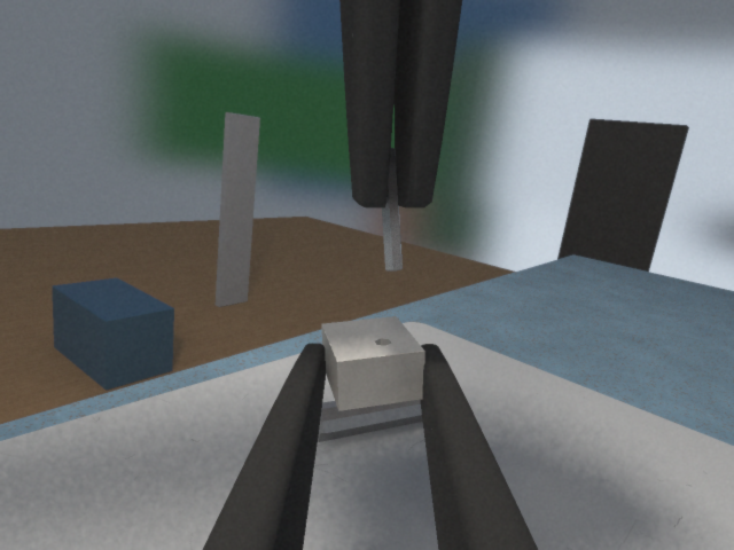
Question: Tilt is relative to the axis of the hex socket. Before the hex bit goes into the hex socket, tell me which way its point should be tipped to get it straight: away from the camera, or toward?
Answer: Away
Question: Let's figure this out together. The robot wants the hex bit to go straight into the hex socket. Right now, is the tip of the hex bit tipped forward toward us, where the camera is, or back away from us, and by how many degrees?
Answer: Forward toward us, 10 degrees.
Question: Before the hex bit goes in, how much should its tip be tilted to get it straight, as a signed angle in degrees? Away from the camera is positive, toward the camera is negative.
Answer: +10°
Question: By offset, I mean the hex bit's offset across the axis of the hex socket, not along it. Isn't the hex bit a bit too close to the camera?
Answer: Yes
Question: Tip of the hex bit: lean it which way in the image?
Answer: Left
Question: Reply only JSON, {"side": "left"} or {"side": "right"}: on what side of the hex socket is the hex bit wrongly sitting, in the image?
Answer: {"side": "right"}
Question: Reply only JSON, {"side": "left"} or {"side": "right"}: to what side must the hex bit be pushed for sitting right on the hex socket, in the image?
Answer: {"side": "left"}
